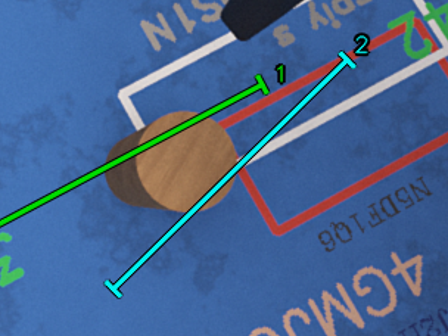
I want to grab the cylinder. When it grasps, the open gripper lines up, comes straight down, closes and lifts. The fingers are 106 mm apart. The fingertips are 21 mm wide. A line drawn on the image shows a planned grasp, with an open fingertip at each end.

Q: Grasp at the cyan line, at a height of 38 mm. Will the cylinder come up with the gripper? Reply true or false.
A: false
